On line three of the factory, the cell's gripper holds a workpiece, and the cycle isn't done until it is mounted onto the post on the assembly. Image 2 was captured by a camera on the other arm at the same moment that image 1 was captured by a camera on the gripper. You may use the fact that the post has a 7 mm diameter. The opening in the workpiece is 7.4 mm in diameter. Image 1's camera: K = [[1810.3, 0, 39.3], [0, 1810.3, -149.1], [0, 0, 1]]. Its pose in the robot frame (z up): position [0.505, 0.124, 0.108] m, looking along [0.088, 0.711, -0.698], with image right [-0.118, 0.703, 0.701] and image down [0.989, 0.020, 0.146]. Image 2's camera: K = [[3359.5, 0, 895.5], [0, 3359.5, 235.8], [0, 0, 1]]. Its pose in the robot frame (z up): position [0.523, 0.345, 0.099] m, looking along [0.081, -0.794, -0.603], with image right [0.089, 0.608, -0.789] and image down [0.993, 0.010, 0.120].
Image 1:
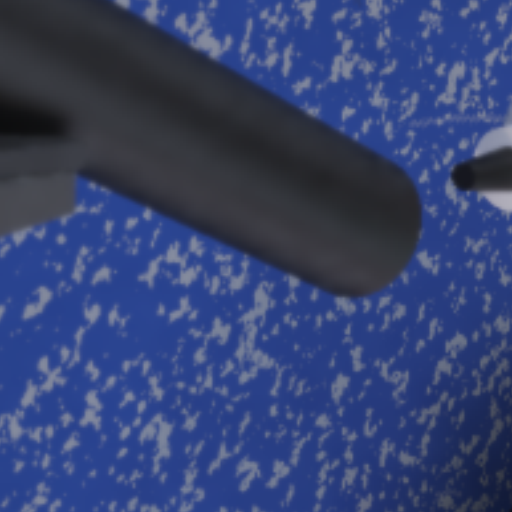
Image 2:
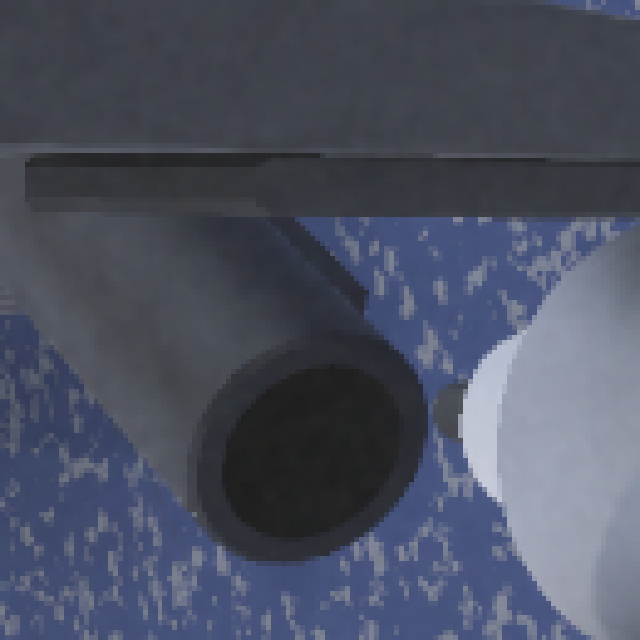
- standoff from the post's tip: 12 mm
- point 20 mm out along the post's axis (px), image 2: [224, 382]
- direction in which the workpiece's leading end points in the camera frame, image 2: [0.54, 0.40, -0.74]
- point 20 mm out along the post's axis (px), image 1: [290, 206]
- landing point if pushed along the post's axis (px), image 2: [462, 475]
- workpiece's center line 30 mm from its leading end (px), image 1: [84, 83]
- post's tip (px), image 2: [459, 411]
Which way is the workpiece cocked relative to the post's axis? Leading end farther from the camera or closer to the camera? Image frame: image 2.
farther
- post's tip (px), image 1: [463, 176]
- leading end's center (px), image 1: [360, 226]
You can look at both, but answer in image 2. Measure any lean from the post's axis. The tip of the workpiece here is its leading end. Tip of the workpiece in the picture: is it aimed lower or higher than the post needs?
lower
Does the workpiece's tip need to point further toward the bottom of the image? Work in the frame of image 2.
No
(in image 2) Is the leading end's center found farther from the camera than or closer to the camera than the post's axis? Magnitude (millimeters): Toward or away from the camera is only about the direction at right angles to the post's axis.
farther, 1 mm
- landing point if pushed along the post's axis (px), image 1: [460, 207]
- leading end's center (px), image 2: [313, 452]
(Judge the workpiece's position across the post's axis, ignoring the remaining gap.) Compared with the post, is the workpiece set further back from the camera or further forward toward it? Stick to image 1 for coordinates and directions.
Further back
